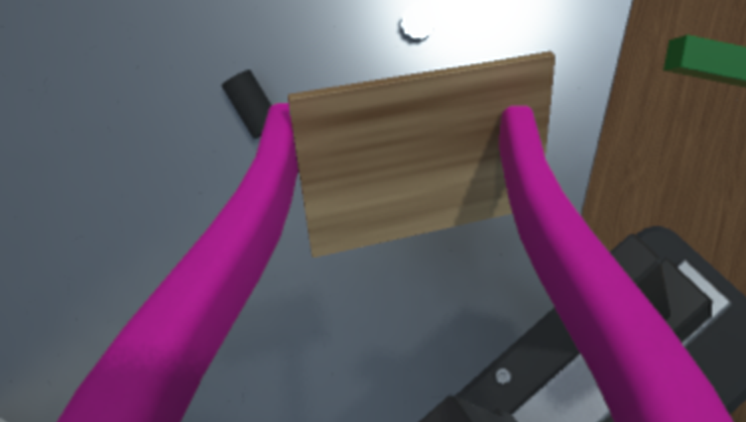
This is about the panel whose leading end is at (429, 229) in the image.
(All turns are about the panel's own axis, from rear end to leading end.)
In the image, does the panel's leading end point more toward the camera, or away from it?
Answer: away
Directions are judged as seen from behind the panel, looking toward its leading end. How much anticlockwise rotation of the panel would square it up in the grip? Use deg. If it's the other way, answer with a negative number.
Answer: -16
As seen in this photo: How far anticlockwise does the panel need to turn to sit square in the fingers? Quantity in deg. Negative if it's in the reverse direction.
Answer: -16
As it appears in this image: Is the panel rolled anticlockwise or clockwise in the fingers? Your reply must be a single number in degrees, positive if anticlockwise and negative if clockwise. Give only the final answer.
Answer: 16
